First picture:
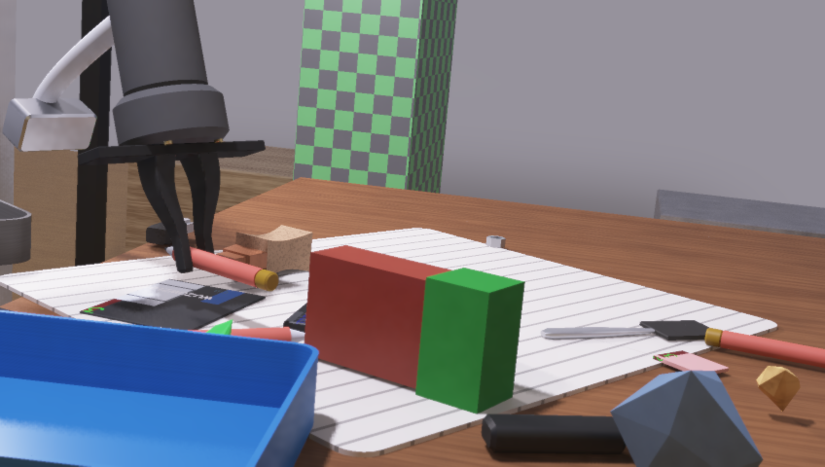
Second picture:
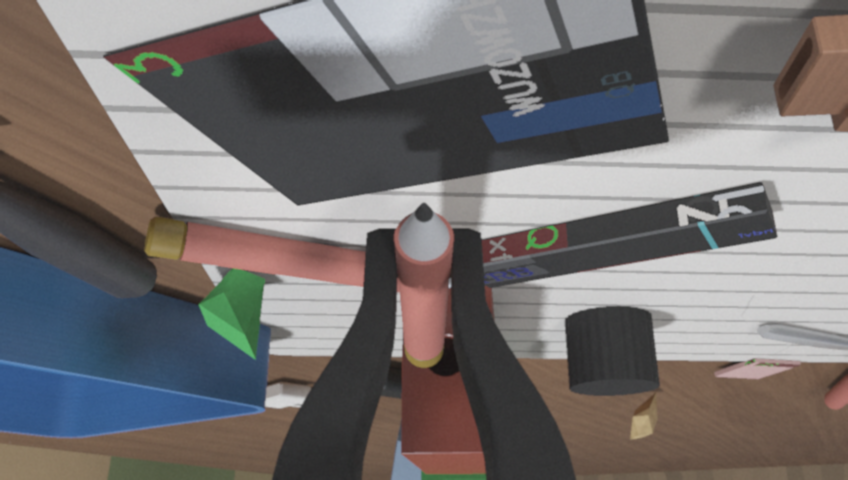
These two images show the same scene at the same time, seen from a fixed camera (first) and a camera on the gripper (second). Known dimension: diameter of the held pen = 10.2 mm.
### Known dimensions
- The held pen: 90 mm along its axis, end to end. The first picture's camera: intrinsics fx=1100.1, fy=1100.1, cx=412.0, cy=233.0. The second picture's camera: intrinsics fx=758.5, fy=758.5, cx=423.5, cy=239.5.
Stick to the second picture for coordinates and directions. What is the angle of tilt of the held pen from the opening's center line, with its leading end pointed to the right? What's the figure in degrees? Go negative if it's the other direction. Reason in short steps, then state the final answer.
Leading end at (424, 349)
50 mm back along its center line: (424, 288)
If it were straight, that would be at (397, 291)
The difference has a component of 26.8 px to the right
At about 4.83 px/mm, that's 26.8 / 4.83 = 5.5 mm
Its back end leans asin(5.5 / 50) = 6° that way, so its leading end points to the left
Answer: -6

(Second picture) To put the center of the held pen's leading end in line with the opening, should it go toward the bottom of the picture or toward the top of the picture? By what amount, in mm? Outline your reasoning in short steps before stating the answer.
Leading end at (424, 349), opening at (445, 355)
Gap along the axis ≈ 31.3 mm
Pushed straight in, it lands at (435, 373)
Its miss has a component of 18.0 px toward the bottom of the picture
Scale that way ≈ 3.24 px/mm
Offset = 18.0 / 3.24 = 5.6 mm
Answer: 5.6 mm up

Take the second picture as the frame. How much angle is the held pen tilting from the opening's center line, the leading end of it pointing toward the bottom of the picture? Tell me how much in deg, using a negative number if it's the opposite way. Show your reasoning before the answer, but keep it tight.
Leading end at (424, 349)
50 mm back along its center line: (424, 288)
If it were straight, that would be at (397, 291)
The difference has a component of 2.4 px toward the top of the picture
At about 4.63 px/mm, that's 2.4 / 4.63 = 0.5 mm
Its back end leans asin(0.5 / 50) = 1° that way, so its leading end points toward the bottom of the picture
Answer: +1
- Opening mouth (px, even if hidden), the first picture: (323, 304)
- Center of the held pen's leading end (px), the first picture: (272, 282)
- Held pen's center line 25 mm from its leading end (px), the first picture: (240, 272)
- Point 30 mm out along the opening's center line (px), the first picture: (278, 292)
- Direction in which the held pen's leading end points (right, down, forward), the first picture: [0.75, 0.18, -0.63]
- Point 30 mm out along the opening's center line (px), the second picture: (436, 330)
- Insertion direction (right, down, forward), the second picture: [0.11, 0.37, 0.92]
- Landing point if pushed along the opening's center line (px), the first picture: (320, 295)

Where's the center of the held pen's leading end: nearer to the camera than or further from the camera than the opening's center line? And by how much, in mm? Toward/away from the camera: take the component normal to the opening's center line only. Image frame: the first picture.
4.8 mm nearer
